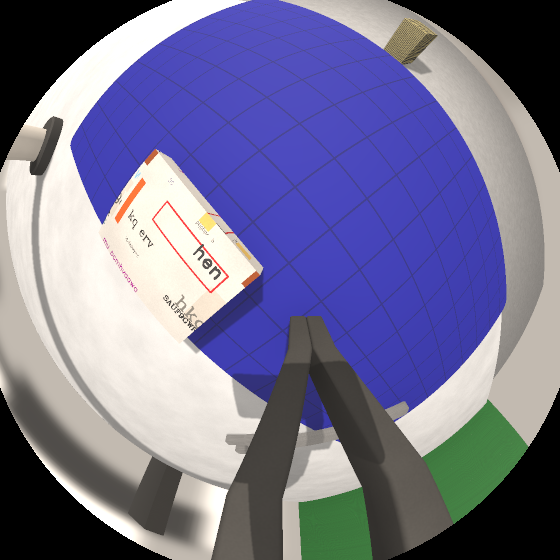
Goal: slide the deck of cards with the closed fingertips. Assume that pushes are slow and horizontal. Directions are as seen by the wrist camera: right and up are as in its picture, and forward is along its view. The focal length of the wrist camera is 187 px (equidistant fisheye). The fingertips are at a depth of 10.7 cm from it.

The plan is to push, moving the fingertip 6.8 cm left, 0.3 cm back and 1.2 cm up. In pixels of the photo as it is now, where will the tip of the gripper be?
(191, 308)

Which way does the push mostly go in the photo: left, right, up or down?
left

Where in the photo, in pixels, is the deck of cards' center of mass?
(166, 246)

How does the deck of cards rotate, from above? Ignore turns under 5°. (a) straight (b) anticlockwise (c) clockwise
c
